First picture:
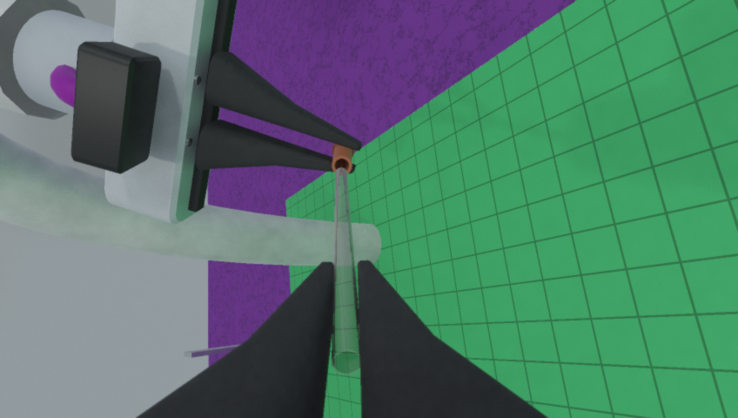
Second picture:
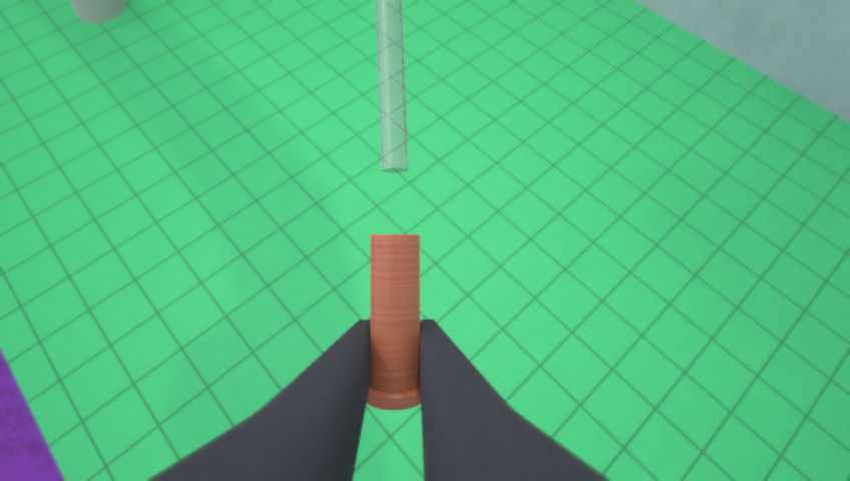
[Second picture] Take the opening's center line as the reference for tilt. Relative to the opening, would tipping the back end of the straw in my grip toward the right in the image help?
Yes

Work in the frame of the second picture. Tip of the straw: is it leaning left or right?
Right.
